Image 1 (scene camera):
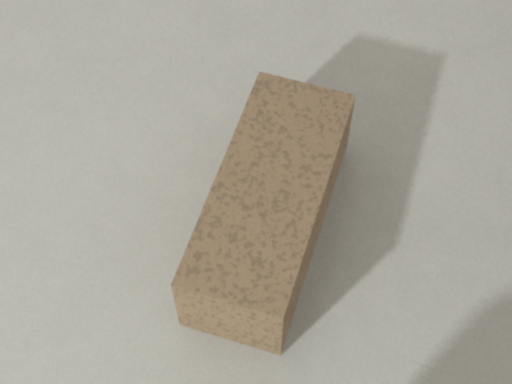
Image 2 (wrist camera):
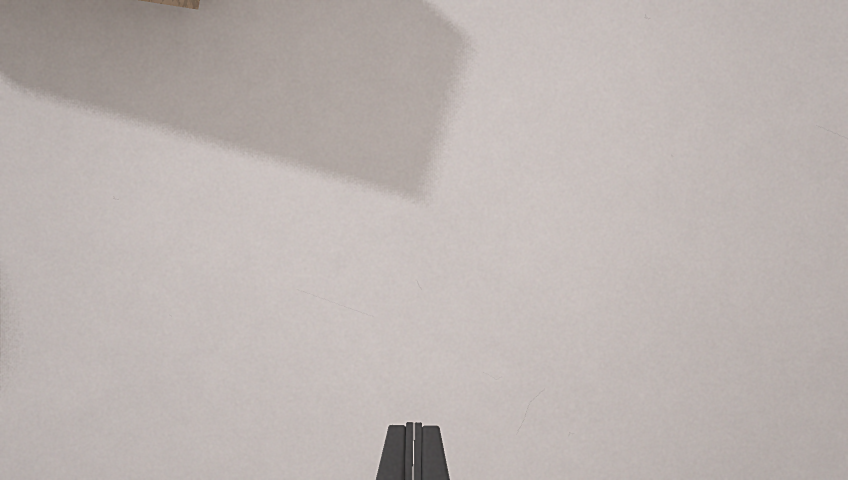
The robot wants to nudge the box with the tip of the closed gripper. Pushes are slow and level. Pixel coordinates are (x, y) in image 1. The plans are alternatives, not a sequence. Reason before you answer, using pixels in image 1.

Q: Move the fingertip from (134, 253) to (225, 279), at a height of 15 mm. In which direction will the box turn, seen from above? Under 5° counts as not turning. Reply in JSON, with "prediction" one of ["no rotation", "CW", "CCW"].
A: Center of mass: (269, 207)
Looking along the push, its line passes 40 mm right of the center of mass.
Pushing on the right turns it counterclockwise.
Answer: {"prediction": "CCW"}

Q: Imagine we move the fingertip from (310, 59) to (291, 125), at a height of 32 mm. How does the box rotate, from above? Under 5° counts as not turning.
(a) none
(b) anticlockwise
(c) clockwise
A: Center of mass: (269, 207)
The line of the push goes through the center of mass.
That leaves almost no lever to turn it.
Answer: a
